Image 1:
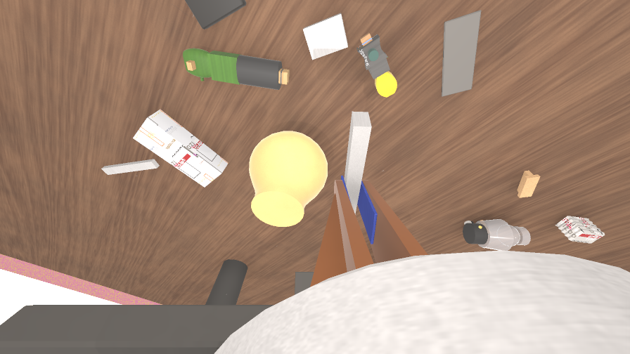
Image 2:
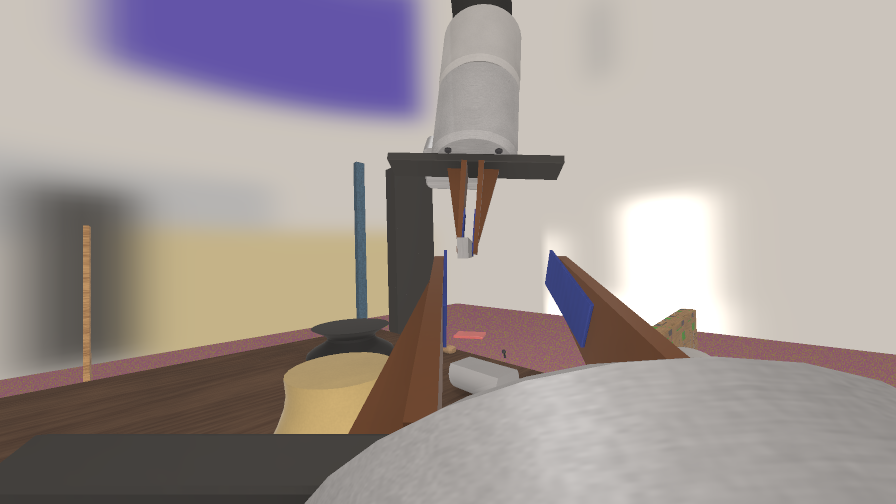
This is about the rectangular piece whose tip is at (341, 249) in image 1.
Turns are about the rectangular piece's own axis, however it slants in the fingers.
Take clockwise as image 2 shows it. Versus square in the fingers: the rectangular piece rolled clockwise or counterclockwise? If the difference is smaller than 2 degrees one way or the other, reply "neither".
Counterclockwise
